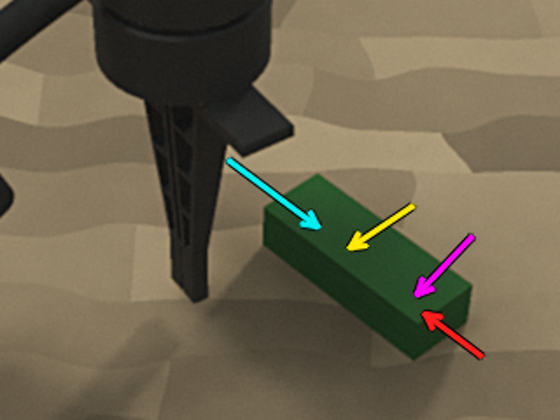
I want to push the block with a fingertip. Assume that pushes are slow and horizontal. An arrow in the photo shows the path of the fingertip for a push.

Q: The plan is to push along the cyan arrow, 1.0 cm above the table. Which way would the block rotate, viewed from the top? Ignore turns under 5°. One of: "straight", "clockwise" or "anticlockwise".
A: straight
